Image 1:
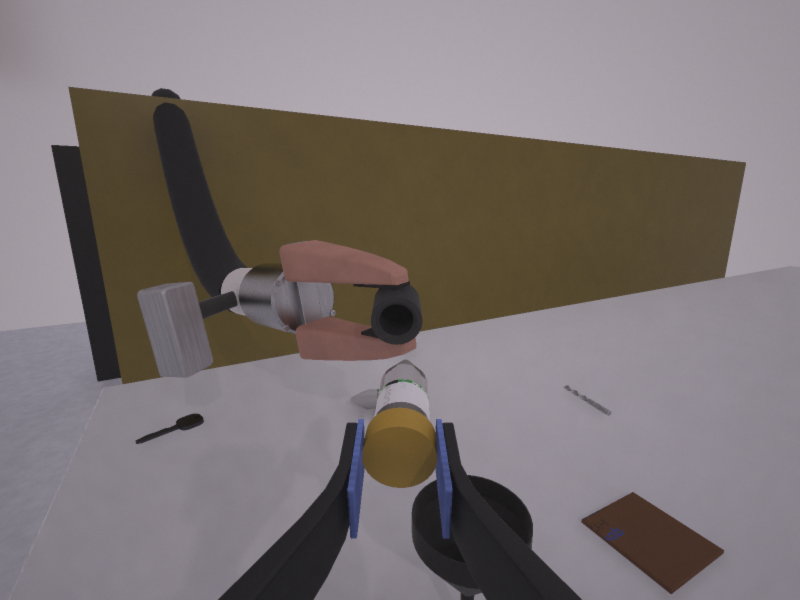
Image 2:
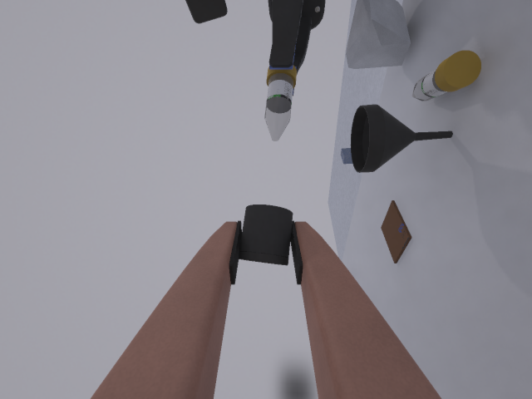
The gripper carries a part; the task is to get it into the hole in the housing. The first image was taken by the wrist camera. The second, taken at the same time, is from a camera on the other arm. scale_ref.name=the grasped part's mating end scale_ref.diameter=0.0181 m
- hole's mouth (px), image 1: (396, 321)
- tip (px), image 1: (405, 364)
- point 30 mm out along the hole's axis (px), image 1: (396, 346)
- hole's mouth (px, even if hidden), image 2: (269, 211)
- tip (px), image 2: (275, 139)
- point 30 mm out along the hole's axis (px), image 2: (274, 165)
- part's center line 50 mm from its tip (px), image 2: (281, 78)
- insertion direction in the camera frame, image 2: [-0.13, 0.95, -0.28]
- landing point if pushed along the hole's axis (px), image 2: (265, 212)
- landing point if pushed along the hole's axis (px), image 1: (404, 316)
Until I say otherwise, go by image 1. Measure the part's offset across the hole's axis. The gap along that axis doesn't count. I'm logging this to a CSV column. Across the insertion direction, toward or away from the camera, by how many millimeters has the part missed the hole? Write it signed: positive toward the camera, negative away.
2.7
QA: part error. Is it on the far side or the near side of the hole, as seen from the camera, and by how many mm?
Near side, 2.7 mm
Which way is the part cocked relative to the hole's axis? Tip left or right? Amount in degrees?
right, 3 degrees
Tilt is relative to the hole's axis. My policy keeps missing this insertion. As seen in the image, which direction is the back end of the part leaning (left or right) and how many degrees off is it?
Left, 3 degrees
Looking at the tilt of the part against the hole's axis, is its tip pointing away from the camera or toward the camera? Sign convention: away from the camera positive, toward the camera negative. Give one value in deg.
1
